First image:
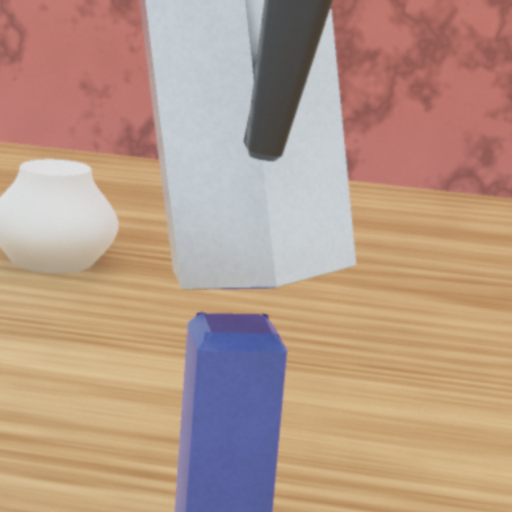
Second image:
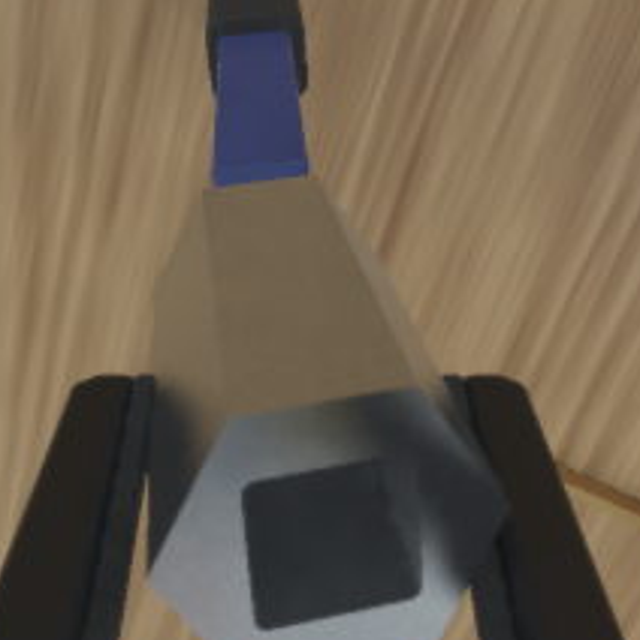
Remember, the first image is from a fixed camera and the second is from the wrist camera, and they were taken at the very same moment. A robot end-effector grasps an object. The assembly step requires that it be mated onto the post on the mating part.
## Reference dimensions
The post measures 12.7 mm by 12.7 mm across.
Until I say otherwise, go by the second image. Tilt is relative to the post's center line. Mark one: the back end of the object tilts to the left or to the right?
right
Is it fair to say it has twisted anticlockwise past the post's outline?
No
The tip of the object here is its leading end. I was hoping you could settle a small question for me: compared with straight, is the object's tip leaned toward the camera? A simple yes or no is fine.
No
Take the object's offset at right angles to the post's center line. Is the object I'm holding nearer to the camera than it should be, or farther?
It's farther than it should be.
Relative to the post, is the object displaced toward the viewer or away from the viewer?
Away from the viewer
